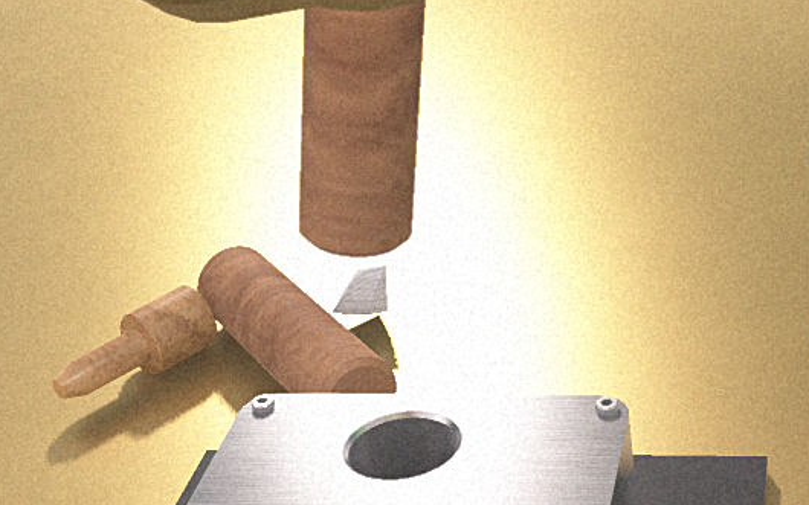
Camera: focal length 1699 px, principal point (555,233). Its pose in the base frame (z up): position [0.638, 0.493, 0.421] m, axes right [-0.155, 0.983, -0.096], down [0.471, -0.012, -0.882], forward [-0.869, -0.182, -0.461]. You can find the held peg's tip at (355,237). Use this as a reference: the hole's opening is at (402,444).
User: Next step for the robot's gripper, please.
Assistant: Tilt the held peg's top 11° to the left, pivoting on its leading end. Shift the held peg 2.7 mm to the right. Then guide it straight in.

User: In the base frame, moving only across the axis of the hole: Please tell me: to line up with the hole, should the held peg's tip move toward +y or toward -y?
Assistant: +y

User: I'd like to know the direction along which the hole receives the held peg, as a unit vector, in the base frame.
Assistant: [0.00, 0.00, -1.00]

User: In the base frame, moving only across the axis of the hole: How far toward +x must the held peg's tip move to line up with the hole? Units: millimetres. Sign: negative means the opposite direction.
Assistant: -0.7

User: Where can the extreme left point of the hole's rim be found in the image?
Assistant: (347,454)

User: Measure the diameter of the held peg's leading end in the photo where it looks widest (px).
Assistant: 95 px

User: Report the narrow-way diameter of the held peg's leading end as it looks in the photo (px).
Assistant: 40 px

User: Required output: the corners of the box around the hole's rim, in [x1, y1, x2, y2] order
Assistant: [347, 413, 457, 477]

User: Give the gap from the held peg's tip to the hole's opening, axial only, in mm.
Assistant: 55.1 mm

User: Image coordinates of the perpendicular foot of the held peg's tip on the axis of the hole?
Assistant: (367,235)

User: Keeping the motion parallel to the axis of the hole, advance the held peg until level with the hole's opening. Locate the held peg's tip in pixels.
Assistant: (390,445)

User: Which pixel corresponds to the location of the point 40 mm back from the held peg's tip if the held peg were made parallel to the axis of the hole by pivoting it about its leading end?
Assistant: (326,66)
